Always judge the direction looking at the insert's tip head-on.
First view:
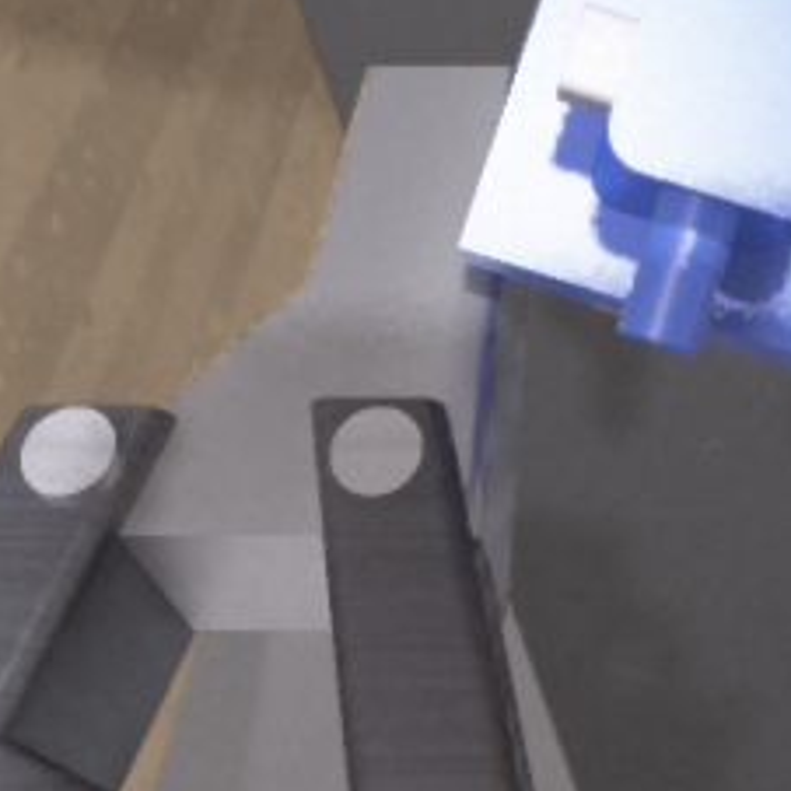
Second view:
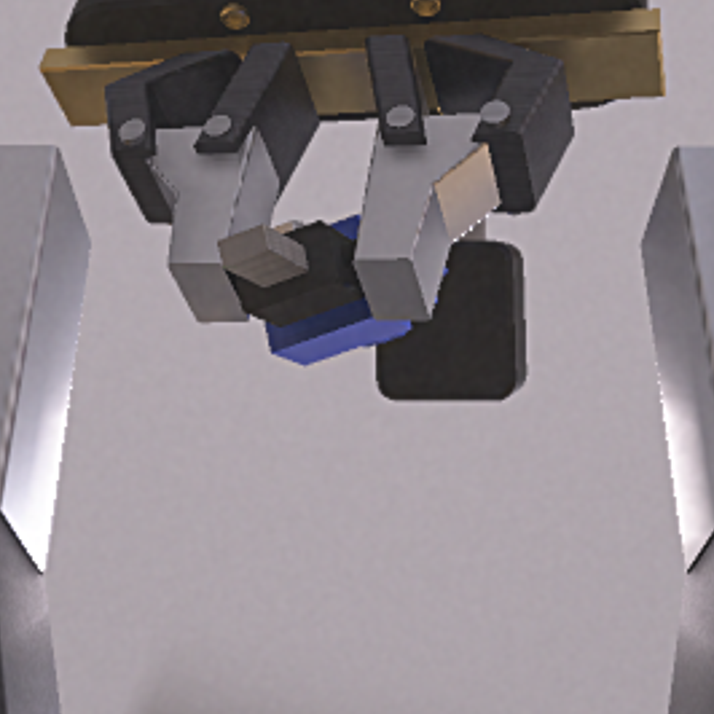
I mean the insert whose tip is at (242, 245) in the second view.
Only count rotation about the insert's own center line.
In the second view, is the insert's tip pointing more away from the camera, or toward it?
toward
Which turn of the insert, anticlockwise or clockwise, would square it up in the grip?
clockwise
